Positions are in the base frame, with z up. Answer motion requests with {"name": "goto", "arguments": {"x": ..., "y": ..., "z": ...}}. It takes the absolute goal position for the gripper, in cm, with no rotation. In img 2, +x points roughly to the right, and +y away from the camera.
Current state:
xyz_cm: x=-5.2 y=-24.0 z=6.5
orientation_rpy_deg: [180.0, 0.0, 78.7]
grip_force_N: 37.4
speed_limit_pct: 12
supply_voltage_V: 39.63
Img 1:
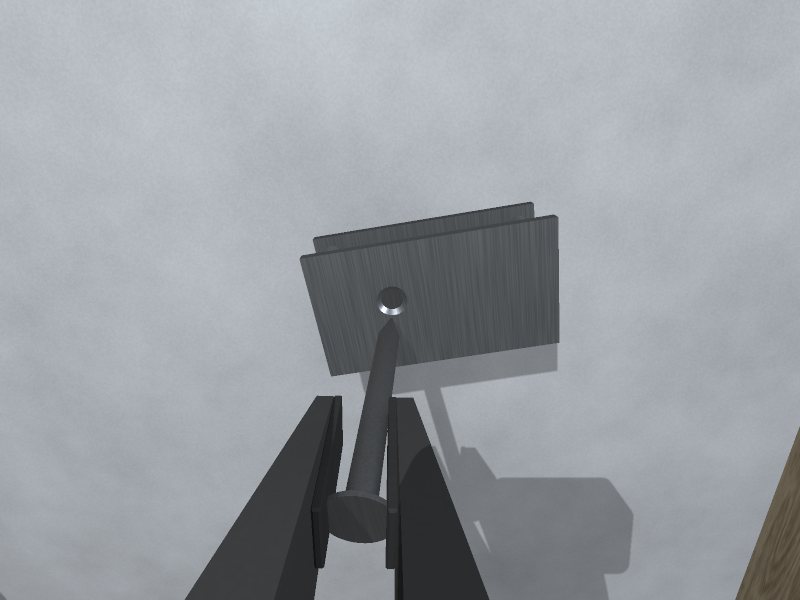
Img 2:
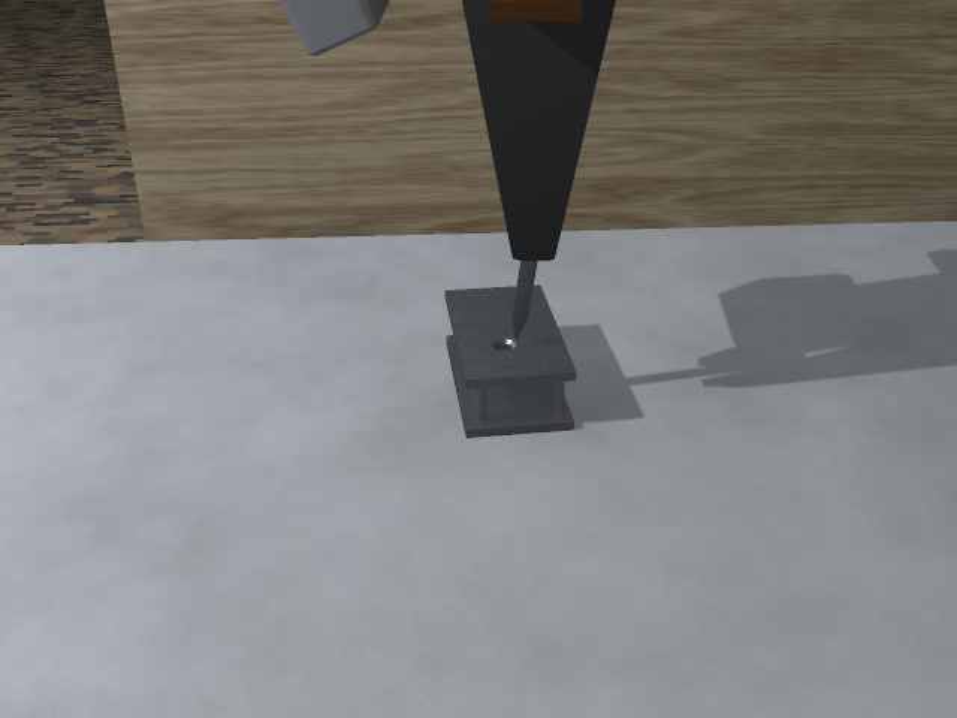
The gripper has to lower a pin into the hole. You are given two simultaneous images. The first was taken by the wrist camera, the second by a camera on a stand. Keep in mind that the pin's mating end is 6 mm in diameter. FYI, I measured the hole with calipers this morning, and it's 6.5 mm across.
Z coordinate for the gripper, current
6.5 cm

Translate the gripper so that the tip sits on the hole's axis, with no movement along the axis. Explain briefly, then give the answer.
Now at x=-5.2 y=-24.0 z=6.5
Move by x=-0.4 y=0.1 z=0.0
x: -5.2 - 0.4 = -5.6
y: -24.0 + 0.1 = -23.9
z: 6.5 + 0.0 = 6.5
Answer: {"name": "goto", "arguments": {"x": -5.6, "y": -23.9, "z": 6.5}}
